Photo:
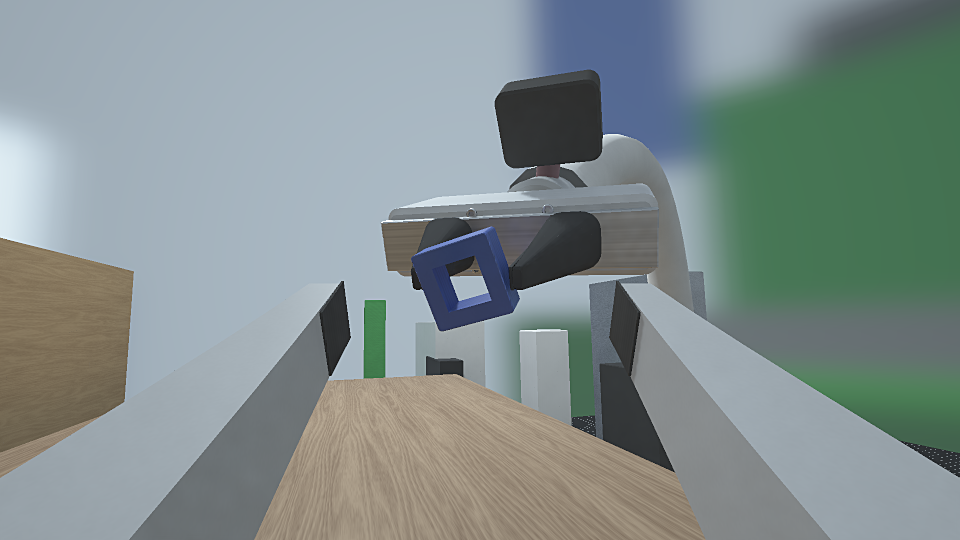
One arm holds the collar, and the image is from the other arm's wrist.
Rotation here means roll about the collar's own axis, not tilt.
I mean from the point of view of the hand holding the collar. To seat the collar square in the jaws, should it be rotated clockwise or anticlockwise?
Anticlockwise

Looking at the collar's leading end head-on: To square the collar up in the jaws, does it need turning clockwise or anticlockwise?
Clockwise
